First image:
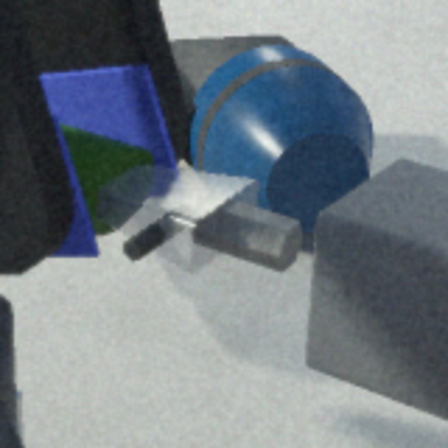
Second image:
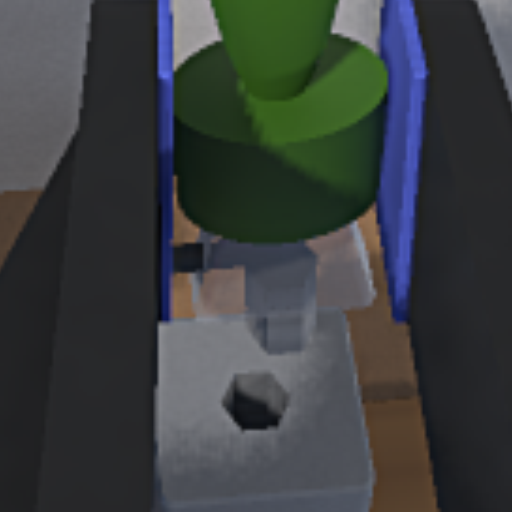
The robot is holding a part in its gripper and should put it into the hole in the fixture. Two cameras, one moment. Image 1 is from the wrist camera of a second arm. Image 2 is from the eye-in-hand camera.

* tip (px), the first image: (291, 247)
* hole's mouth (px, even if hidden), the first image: (352, 259)
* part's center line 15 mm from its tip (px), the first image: (171, 208)
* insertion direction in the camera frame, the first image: [0.83, 0.25, -0.51]
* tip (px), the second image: (281, 327)
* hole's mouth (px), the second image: (255, 400)
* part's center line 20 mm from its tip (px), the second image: (279, 200)
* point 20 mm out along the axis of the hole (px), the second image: (264, 280)
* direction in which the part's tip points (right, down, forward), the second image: [0.06, 0.68, 0.73]
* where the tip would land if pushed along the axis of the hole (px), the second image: (277, 375)
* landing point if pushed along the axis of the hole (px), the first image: (361, 270)

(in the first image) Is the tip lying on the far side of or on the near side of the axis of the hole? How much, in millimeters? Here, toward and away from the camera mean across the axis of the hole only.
2.9 mm to the far side

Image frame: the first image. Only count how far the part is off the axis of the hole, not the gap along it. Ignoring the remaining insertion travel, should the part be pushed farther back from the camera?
No.

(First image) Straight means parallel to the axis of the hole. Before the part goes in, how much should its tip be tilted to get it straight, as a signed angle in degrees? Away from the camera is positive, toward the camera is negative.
-3.4°

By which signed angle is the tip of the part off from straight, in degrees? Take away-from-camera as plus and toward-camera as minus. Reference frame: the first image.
+3.4°

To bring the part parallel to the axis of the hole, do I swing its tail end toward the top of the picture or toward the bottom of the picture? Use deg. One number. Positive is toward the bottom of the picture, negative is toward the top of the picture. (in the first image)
-0.7

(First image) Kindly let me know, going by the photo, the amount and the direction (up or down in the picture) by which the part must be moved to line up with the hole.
Up, 0.8 mm

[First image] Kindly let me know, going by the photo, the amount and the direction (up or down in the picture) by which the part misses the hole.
Down, 0.8 mm
